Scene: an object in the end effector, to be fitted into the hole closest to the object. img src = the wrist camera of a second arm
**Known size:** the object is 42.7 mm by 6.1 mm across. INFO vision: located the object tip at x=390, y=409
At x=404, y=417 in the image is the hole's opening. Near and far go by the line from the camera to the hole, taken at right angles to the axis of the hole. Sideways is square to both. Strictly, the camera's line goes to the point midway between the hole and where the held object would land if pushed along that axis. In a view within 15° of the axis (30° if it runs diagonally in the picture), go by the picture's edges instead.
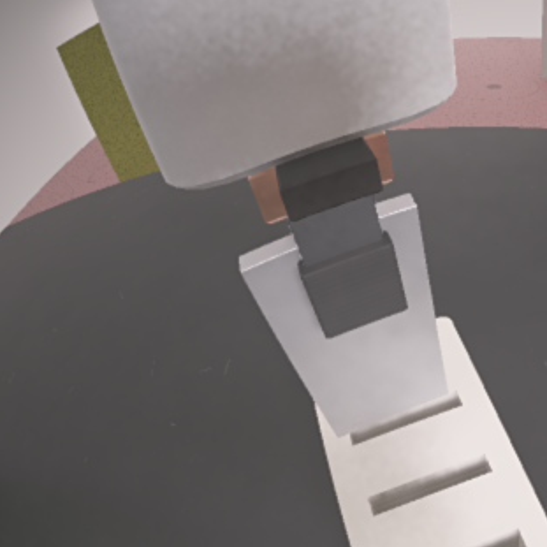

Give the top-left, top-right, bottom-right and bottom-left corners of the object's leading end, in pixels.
x=333, y=425, x=443, y=381, x=448, y=394, x=338, y=438
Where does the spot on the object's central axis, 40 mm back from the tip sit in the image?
x=365, y=341
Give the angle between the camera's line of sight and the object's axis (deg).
33°
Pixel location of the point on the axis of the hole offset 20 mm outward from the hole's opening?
x=394, y=385
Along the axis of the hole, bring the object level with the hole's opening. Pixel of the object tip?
x=396, y=425
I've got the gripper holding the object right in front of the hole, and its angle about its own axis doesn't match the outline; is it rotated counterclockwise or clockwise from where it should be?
It's rotated 2° counterclockwise from where it should be.
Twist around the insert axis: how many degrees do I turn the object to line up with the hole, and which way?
2°, clockwise
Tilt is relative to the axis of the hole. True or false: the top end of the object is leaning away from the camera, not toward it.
False
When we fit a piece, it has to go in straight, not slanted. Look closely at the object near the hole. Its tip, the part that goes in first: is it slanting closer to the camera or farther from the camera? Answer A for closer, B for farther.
B
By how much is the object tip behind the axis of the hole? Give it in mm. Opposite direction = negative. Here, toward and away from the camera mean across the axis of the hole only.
-2.2
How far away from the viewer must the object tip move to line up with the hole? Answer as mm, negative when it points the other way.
2.2
